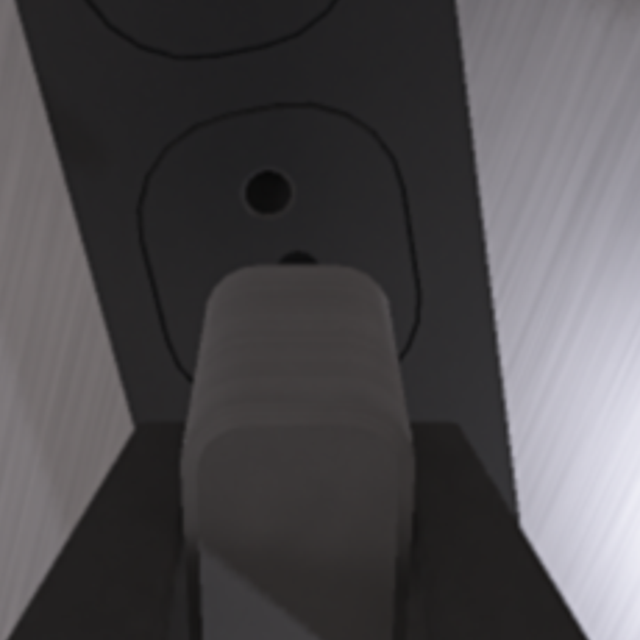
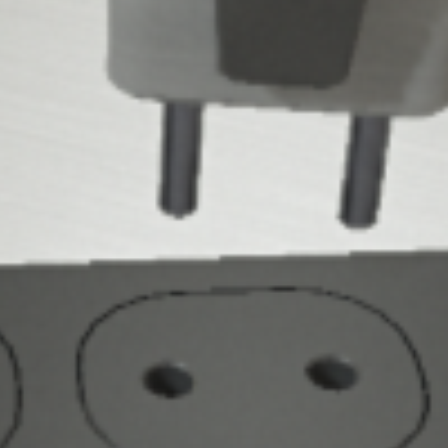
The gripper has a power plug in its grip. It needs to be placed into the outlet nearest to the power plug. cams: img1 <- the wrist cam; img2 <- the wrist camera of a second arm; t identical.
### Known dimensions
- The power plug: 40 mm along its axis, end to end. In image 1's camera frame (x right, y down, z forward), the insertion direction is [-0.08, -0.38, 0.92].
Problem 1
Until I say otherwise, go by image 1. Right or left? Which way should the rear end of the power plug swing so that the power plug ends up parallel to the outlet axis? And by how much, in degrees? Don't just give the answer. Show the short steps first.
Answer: Tip at (297, 353)
30 mm back along its center line: (297, 535)
If it were straight, that would be at (328, 533)
The difference has a component of 30.5 px left
At about 12.84 px/mm, that's 30.5 / 12.84 = 2.4 mm
Its rear end leans asin(2.4 / 30) = 5° that way, so its tip points right
So: 5° right
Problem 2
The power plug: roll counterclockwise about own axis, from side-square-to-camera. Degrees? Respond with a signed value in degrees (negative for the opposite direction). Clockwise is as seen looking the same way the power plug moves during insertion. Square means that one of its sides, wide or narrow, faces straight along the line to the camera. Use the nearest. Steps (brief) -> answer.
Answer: Across its tip, its midline runs from (277, 353) to (318, 353)
Square to the camera, that would run from (277, 353) to (318, 353)
So it's rolled about 0°
So: 0
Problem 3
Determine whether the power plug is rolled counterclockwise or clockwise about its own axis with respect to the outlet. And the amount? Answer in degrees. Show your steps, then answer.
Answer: Across its tip, its midline runs from (277, 353) to (318, 353)
Matched to the outlet, that would run from (277, 356) to (317, 350)
So it's rolled about 10° clockwise
So: 10° clockwise
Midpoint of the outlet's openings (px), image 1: (283, 266)
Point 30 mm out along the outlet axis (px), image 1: (304, 389)
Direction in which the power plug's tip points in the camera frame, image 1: [0.00, -0.39, 0.92]
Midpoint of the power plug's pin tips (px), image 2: (267, 216)
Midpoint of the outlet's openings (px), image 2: (251, 375)
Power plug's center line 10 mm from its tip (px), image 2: (275, 131)
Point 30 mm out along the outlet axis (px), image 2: (275, 153)
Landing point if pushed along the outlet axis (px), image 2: (249, 375)
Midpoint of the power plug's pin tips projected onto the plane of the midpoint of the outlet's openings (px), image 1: (283, 268)
